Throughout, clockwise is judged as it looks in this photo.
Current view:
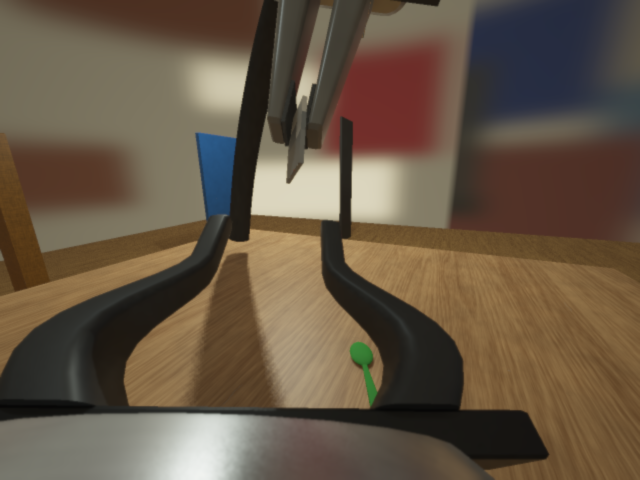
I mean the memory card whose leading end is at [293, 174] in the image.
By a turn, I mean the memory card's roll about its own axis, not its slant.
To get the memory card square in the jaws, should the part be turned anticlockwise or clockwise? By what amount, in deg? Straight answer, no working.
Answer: Anticlockwise, 19°
